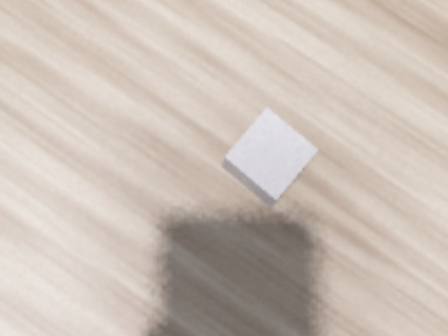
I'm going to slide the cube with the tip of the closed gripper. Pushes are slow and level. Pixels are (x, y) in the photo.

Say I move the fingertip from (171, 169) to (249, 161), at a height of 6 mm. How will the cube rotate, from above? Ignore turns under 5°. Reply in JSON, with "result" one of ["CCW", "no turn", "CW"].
{"result": "no turn"}
